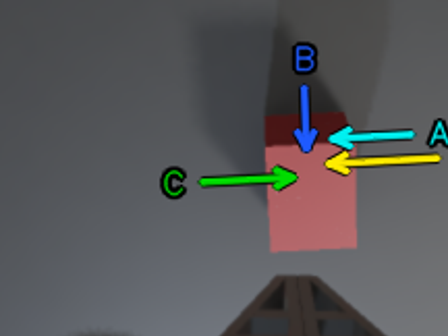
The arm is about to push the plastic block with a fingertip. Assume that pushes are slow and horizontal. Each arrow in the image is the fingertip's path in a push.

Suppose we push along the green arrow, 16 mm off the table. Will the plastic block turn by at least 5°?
No.
